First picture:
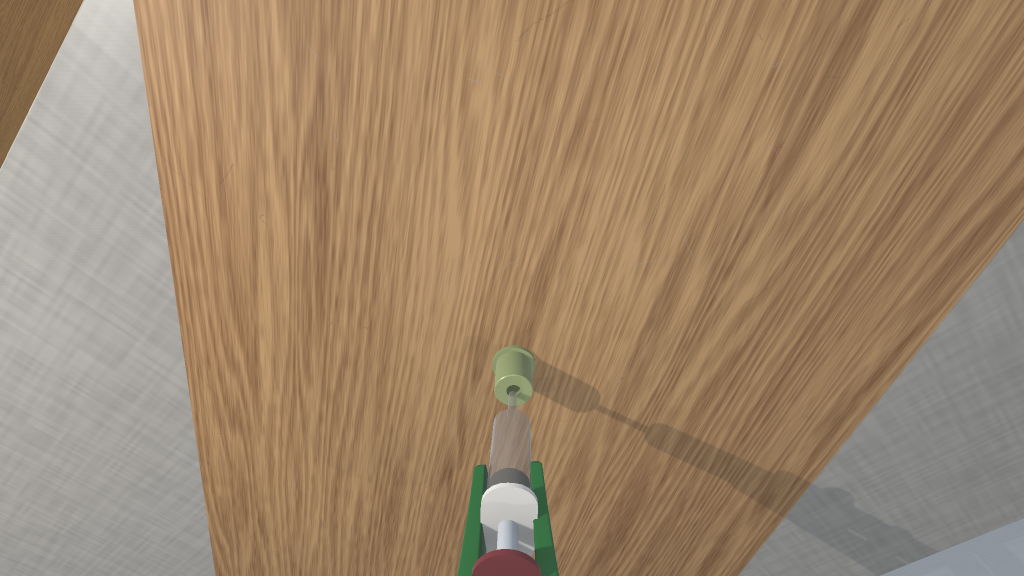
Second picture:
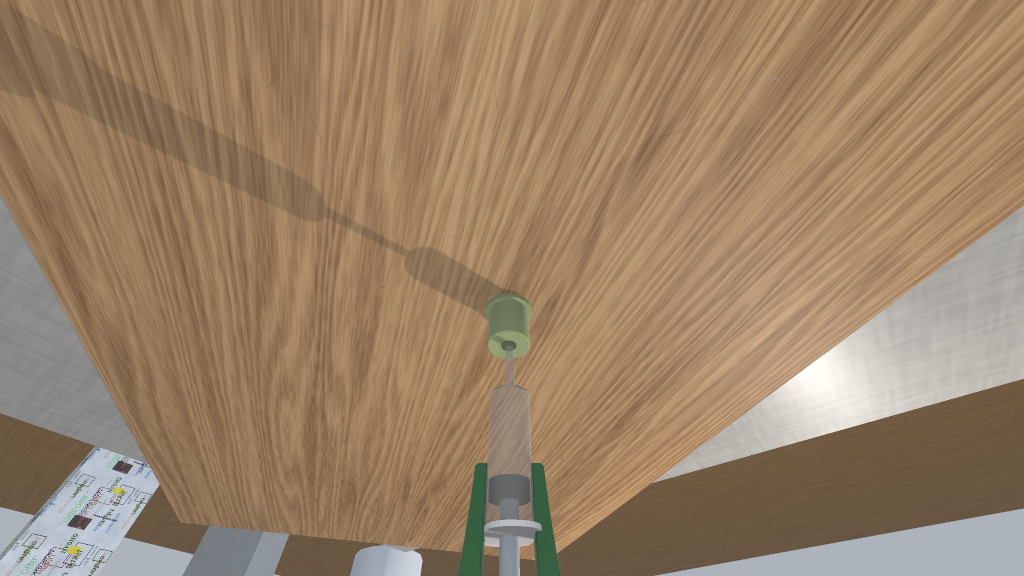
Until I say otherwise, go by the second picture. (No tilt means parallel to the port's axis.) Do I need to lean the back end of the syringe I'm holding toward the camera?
Yes.
